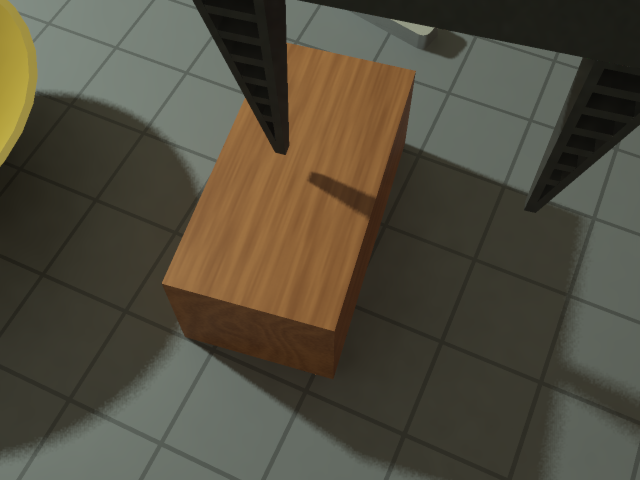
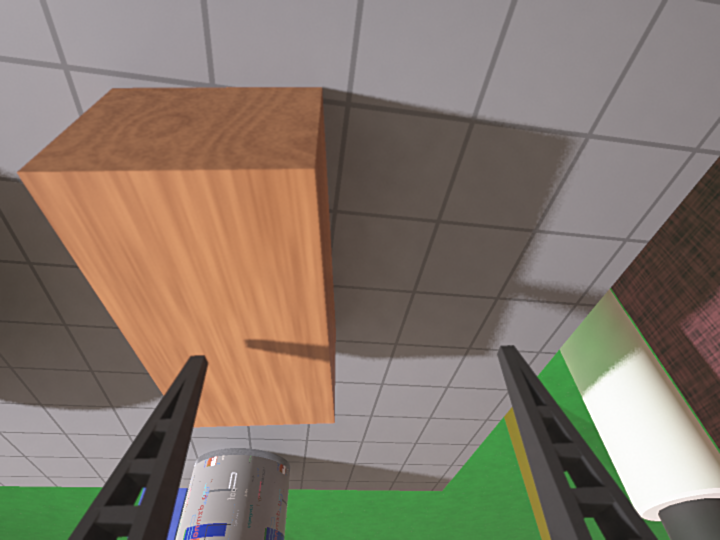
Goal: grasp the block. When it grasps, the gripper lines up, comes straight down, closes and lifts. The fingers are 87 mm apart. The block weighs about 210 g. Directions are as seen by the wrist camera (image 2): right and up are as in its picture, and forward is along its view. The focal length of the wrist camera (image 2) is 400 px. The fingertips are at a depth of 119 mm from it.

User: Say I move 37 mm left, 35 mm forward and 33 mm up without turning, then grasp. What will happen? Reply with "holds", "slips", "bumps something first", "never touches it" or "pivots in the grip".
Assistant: holds

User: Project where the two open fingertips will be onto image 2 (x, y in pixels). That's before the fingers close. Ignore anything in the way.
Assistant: [143, 253] and [370, 247]

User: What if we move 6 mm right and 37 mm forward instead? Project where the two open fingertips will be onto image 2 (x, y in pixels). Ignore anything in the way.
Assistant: [259, 337] and [482, 330]
